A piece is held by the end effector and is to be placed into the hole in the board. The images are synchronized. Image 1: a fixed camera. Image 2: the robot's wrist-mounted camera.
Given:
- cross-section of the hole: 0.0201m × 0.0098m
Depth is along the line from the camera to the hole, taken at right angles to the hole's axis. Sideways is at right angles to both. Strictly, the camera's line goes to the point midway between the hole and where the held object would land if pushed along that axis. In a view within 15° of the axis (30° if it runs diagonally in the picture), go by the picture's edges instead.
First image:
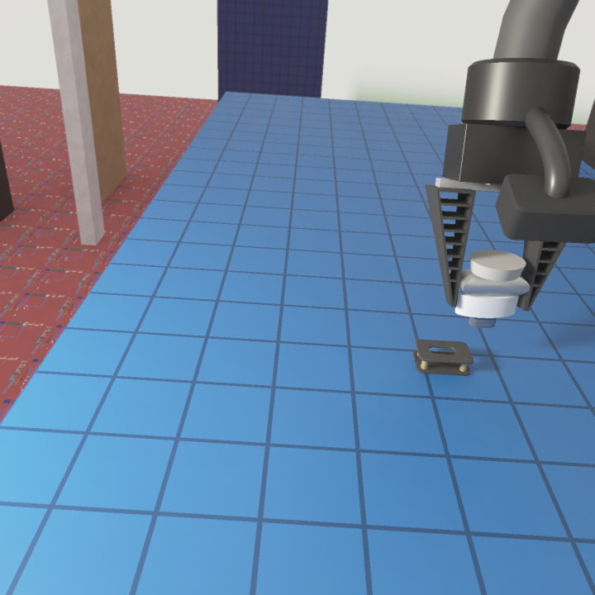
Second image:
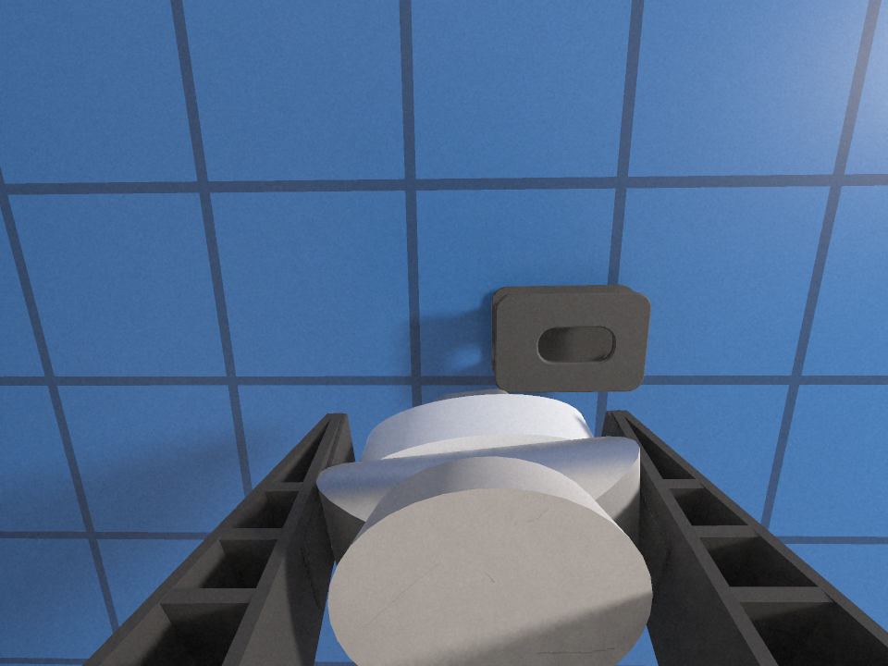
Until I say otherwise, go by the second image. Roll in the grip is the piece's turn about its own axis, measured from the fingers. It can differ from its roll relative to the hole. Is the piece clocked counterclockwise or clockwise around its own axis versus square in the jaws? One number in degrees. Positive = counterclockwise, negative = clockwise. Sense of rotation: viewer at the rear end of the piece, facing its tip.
6.1
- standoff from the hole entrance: 19 mm
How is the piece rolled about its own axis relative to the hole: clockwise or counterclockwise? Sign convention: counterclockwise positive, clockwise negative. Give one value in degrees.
6.1
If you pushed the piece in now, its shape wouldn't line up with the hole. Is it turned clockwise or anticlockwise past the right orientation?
It's turned anticlockwise past it.
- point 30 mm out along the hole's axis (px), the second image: (612, 388)
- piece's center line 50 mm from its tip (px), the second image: (485, 577)
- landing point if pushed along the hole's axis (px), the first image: (476, 345)
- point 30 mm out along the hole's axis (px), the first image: (449, 316)
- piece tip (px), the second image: (472, 408)
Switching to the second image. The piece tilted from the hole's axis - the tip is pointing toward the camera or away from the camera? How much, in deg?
toward, 1.5 degrees
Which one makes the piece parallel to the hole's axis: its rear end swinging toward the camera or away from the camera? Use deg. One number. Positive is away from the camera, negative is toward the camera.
-1.5
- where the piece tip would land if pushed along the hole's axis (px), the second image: (470, 378)
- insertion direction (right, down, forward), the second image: [0.02, -0.28, 0.96]
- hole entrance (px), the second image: (576, 345)
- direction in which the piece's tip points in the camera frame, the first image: [-0.06, 0.87, 0.48]
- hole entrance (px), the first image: (442, 350)
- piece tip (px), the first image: (481, 324)
